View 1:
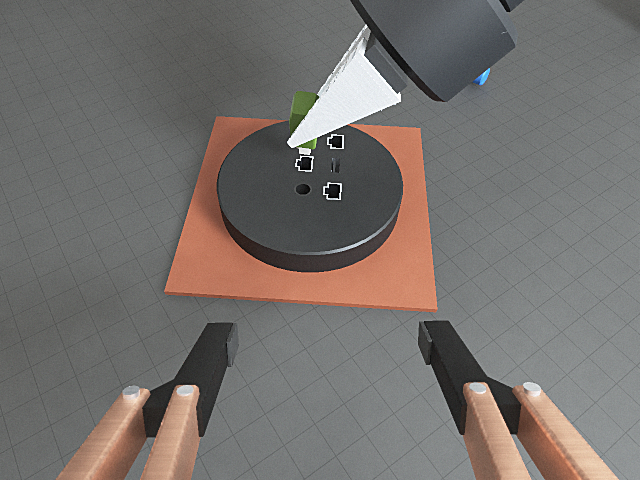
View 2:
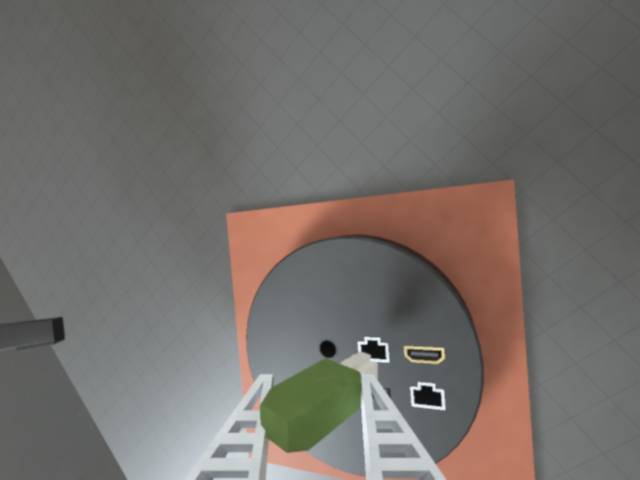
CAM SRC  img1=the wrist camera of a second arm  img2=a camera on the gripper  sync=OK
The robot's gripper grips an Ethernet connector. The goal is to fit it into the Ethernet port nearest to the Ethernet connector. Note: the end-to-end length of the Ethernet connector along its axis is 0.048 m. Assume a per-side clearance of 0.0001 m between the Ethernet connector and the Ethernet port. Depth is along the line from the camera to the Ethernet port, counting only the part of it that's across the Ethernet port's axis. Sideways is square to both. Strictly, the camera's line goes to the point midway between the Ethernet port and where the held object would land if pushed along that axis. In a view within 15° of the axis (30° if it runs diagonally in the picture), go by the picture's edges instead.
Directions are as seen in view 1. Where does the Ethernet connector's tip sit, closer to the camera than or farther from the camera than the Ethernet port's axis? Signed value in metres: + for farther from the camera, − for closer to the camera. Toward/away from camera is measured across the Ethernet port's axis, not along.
0.0000

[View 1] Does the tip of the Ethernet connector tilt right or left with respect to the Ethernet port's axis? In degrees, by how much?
right, 1°

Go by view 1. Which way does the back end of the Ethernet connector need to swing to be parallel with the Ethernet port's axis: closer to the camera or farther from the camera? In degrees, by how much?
farther, 22°

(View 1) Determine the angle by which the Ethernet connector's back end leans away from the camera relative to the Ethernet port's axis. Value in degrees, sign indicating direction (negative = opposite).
-22

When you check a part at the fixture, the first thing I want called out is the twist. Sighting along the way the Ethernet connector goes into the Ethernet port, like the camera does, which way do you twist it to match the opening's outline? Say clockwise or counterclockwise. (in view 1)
counterclockwise

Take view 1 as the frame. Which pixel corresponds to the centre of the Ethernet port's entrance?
(305, 163)

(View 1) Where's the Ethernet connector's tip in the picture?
(306, 145)

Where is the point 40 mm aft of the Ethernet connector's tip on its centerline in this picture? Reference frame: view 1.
(304, 111)

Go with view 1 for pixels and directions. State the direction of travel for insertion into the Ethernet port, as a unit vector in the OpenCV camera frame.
[-0.02, 0.60, 0.80]

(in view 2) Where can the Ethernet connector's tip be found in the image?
(365, 366)

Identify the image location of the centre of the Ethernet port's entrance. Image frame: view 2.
(373, 351)

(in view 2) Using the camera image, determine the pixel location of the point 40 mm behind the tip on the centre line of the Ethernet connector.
(293, 414)

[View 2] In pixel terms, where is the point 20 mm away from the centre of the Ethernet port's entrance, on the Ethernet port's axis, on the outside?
(362, 371)

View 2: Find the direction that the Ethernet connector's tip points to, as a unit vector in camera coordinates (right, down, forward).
[0.68, -0.09, 0.73]

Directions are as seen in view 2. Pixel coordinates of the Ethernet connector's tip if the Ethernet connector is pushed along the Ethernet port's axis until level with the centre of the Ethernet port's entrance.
(373, 352)

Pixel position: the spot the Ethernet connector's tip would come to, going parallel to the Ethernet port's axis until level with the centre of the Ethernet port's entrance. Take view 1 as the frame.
(306, 163)

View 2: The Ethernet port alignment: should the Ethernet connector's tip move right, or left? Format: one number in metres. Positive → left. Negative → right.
0.0000
